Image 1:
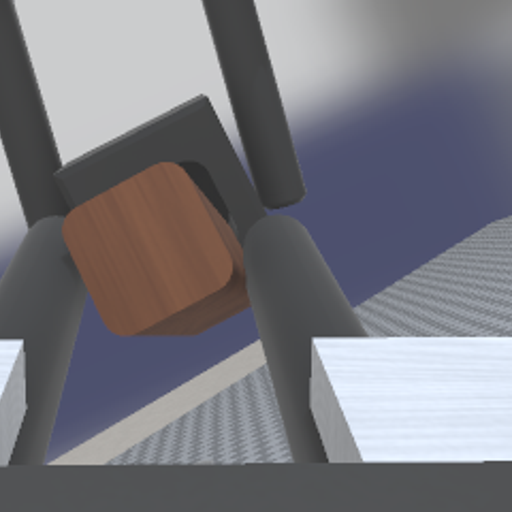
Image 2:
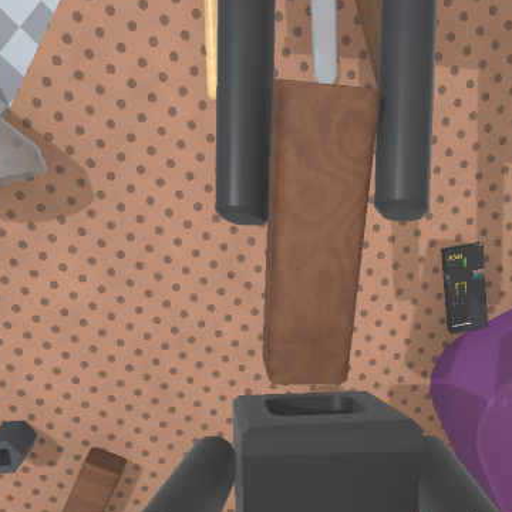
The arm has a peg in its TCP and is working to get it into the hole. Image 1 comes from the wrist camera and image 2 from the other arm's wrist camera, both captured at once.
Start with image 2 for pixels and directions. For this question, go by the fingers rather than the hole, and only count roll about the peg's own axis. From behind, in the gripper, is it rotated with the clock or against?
against

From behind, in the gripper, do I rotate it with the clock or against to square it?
with

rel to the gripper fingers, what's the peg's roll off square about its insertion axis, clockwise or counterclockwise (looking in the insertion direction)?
counterclockwise

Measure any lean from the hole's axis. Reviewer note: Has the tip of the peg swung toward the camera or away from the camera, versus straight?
The tip has swung 18° away from the camera.

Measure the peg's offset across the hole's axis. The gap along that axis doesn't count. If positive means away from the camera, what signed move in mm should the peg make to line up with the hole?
-12.7 mm

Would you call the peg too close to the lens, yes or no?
No

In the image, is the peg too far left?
Yes

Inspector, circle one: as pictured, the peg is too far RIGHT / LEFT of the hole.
Left

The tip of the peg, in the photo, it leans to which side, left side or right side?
left
